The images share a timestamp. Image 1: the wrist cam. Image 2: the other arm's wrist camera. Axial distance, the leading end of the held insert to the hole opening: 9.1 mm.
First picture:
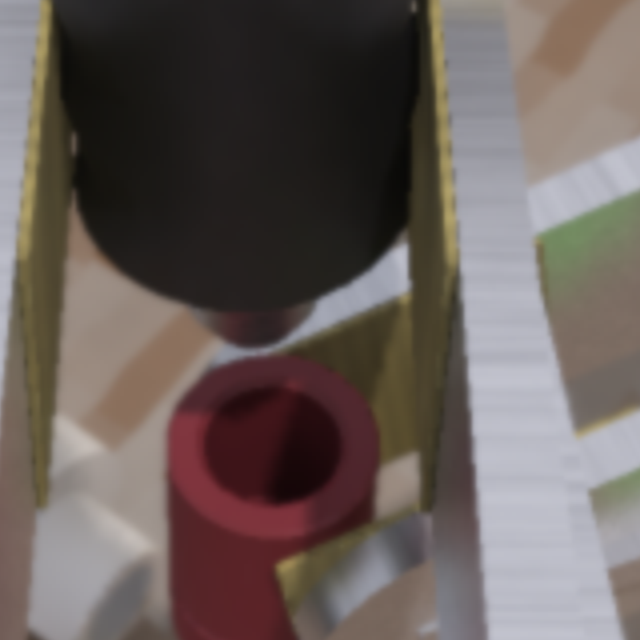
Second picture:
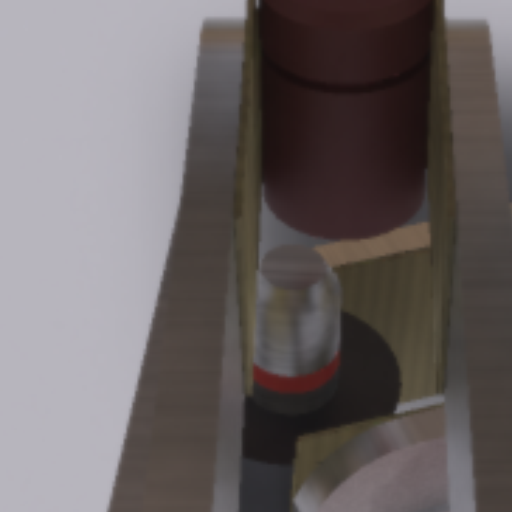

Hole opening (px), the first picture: (273,440)
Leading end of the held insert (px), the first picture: (253,311)
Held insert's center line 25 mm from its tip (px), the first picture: (240,73)
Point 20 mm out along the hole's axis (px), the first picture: (278,271)
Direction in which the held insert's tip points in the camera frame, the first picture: [0.04, 0.66, 0.75]
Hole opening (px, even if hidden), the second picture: (344,190)
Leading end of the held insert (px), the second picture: (293,266)
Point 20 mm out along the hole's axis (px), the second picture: (342,348)
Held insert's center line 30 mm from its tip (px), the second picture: (289,474)
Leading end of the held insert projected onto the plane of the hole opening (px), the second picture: (292,192)
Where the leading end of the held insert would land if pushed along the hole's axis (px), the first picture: (252,385)
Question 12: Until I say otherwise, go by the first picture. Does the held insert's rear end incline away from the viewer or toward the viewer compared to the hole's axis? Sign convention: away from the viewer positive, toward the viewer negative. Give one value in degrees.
0
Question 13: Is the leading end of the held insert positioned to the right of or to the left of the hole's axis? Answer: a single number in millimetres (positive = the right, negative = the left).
-2
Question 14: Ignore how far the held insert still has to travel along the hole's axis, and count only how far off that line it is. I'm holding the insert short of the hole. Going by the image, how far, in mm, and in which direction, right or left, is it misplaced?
2 mm, left
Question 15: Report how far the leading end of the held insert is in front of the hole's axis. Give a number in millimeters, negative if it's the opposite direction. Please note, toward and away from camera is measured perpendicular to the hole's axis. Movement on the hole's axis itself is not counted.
-5
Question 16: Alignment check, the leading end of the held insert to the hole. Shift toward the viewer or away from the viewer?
Toward
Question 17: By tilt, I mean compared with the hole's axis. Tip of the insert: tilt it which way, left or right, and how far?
3° to the left
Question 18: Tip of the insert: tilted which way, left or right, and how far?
3° to the right
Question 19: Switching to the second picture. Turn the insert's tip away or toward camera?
away
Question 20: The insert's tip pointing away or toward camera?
toward
